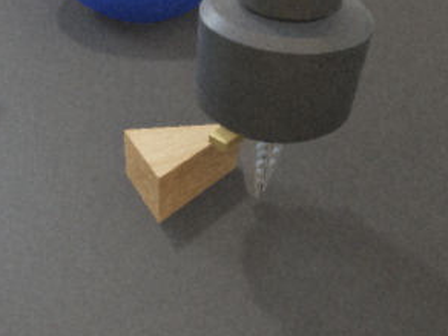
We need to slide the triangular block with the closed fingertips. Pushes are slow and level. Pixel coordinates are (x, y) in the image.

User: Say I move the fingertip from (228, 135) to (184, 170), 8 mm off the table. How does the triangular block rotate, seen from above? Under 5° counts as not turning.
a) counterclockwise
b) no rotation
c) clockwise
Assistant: c
